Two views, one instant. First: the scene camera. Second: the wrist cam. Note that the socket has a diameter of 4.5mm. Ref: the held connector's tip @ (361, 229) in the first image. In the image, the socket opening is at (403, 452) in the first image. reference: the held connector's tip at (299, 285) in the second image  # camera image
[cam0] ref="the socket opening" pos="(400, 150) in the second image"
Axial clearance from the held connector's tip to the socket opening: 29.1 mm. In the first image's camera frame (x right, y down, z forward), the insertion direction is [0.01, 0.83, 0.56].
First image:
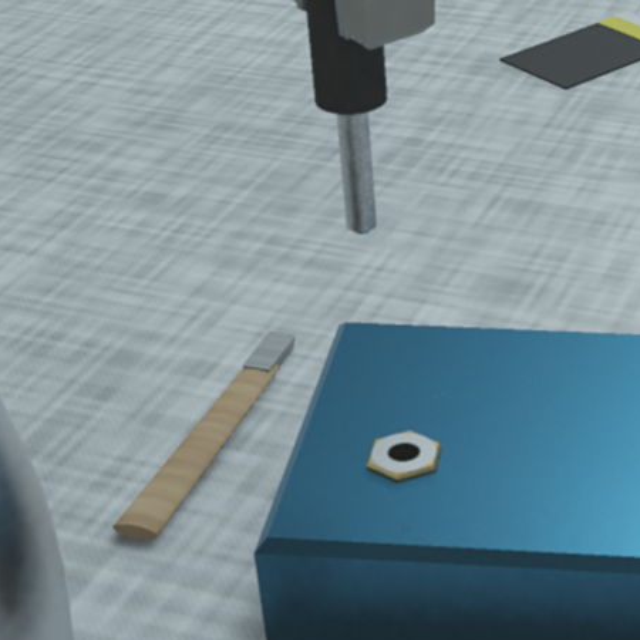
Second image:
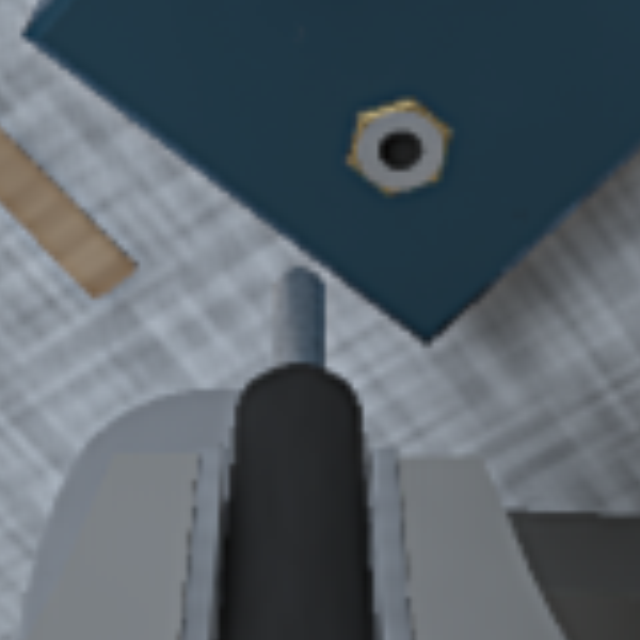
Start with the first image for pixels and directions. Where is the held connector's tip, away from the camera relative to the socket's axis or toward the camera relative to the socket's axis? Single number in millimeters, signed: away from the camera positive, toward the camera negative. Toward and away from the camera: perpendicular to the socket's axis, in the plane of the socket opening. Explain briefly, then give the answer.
The first image: tip at (361, 229), socket at (403, 452)
The second image: tip at (299, 285), socket at (400, 150)
Let g be the gap along the axis, d the offset away from the first image's camera, and s the offset to the right in the first image
s ≈ -3.2 mm
In the first image it looks 29.0 mm out along the axis: 0.81 g + 0.59 d + 0.01 s = 29.0
In the second image it looks 9.7 mm out along the axis: 0.43 g - 0.55 d - 0.72 s = 9.7
Solving: g = 29.1 mm, d = 9.3 mm
Answer: 9.3
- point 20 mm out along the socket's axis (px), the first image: (394, 326)
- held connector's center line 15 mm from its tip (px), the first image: (353, 122)
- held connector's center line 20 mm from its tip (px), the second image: (298, 434)
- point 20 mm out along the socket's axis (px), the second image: (413, 249)
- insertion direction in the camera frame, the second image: [-0.01, -0.43, 0.90]
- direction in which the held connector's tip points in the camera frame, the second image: [-0.01, -0.43, 0.90]
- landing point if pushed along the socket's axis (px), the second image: (301, 134)
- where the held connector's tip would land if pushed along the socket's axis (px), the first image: (377, 414)

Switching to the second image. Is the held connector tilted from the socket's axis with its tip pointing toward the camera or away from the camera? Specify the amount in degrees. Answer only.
0 degrees

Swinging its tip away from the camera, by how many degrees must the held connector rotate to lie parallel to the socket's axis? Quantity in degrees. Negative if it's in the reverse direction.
0
